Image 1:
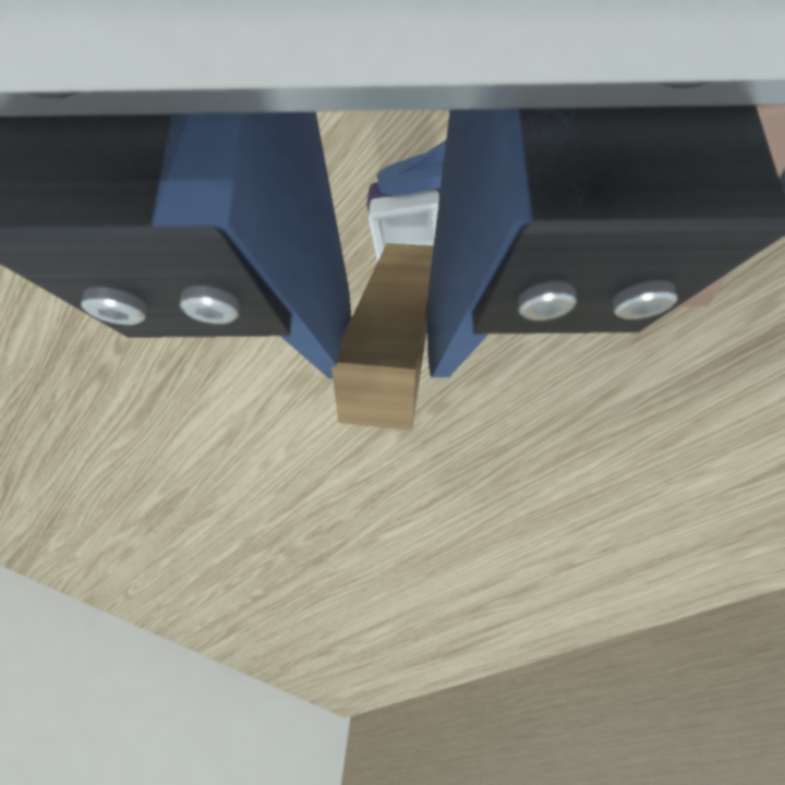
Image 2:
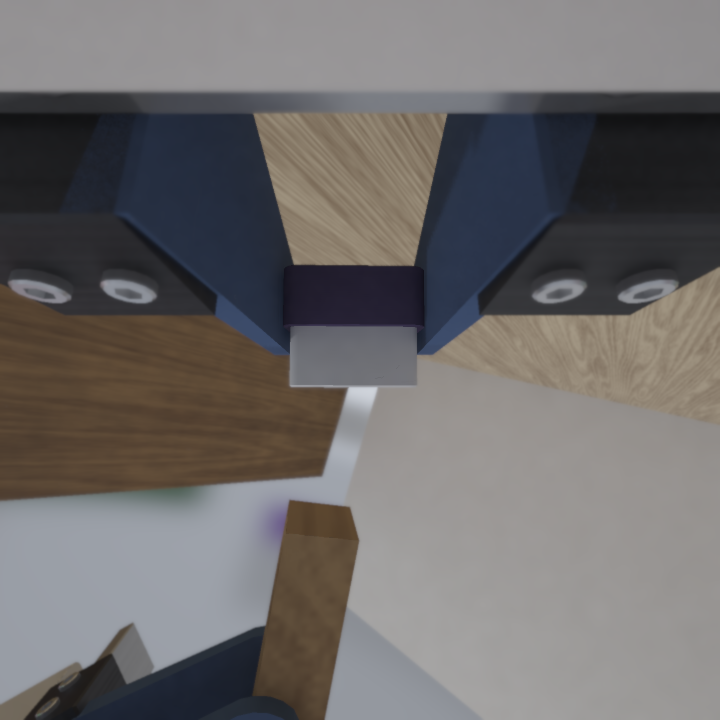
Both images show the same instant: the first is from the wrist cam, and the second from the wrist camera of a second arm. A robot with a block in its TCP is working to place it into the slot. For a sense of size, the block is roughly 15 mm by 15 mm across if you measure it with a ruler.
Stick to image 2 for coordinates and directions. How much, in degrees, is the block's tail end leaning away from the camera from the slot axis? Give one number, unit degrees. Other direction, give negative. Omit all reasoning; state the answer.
6
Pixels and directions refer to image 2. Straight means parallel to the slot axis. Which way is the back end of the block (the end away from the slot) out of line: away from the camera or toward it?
Away from the camera
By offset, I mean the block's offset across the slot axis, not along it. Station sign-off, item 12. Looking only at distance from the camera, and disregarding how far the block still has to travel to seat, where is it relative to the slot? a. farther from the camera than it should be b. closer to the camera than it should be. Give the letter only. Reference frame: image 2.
b
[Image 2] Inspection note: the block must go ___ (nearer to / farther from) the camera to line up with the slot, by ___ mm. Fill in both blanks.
Farther from, 1.3 mm
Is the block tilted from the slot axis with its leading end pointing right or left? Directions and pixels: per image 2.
right
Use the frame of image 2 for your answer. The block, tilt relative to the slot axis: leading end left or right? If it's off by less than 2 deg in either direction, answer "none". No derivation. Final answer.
right
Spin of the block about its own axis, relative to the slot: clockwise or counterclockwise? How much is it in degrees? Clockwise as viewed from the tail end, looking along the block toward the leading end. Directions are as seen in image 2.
9 deg clockwise
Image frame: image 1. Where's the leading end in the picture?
[410, 268]
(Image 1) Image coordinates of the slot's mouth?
[407, 243]
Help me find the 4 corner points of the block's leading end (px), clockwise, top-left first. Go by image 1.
[386, 242], [436, 245], [432, 292], [386, 289]
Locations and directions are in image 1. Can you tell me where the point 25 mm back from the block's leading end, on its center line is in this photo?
[399, 305]
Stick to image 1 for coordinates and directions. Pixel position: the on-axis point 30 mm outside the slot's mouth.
[408, 289]
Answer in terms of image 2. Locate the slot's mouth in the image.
[353, 386]
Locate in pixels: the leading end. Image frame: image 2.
[321, 518]
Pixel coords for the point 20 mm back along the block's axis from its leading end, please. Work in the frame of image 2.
[305, 605]
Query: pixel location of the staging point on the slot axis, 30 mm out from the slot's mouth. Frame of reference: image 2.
[352, 519]
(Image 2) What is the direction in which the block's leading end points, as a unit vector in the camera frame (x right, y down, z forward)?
[0.19, -0.98, -0.02]
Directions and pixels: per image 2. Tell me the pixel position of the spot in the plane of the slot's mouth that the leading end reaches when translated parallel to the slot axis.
[323, 386]
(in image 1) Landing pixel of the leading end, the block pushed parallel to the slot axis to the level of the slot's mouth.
[409, 224]
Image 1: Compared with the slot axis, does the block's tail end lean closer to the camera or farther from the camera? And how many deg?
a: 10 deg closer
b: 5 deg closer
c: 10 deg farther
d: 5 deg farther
a
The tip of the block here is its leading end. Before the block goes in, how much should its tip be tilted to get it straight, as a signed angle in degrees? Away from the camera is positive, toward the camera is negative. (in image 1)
-10°
